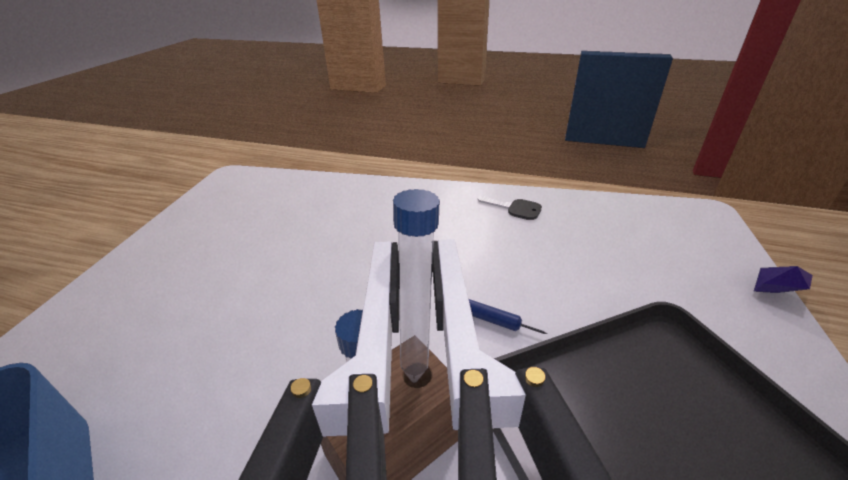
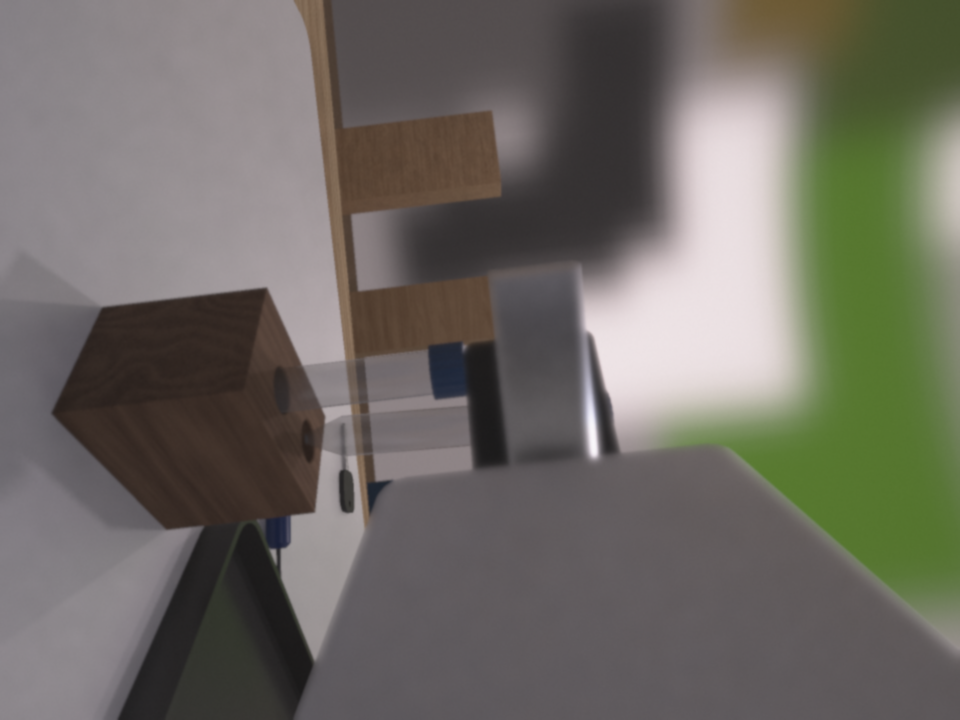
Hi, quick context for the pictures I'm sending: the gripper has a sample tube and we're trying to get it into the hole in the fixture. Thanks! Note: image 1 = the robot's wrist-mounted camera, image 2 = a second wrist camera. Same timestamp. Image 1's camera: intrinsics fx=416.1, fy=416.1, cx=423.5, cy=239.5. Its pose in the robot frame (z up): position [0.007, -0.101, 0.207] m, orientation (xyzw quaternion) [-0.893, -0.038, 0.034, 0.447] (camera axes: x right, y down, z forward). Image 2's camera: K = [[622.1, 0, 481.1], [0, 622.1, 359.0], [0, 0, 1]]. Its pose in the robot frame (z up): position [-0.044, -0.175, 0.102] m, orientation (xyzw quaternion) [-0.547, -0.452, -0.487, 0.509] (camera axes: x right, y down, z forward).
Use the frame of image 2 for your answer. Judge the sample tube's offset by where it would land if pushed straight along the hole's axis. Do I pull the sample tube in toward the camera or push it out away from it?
Push it out away from the camera, 2.9 mm.
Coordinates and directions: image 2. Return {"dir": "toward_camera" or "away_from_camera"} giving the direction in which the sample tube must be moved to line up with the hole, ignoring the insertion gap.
{"dir": "away_from_camera"}
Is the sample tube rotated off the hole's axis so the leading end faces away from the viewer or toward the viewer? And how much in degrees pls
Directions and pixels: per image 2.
2.9 degrees toward
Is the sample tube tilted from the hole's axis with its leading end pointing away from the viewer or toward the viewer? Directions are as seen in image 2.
Toward
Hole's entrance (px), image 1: (417, 374)
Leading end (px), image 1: (414, 379)
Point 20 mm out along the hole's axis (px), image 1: (415, 346)
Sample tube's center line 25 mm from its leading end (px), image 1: (414, 341)
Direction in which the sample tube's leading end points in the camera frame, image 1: [-0.02, 0.82, 0.57]
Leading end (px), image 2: (306, 439)
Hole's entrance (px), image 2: (308, 441)
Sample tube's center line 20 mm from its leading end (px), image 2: (373, 433)
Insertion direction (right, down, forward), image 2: [-0.99, 0.12, 0.01]
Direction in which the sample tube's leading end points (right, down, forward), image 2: [-1.00, 0.08, -0.04]
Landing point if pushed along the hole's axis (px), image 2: (305, 439)
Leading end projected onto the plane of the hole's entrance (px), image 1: (414, 379)
